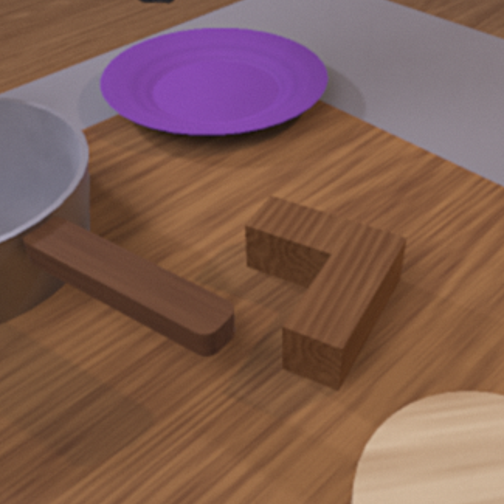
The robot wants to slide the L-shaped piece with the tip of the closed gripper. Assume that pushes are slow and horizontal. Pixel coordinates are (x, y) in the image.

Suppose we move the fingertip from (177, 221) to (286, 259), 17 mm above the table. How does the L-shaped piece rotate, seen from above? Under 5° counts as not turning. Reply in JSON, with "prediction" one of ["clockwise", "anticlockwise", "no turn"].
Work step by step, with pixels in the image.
In the image, it goes mostly right.
The center of mass is at (328, 278).
The push's line passes through the center of mass.
Pushing right, through the center of mass, slides it with almost no turn.
Answer: {"prediction": "no turn"}
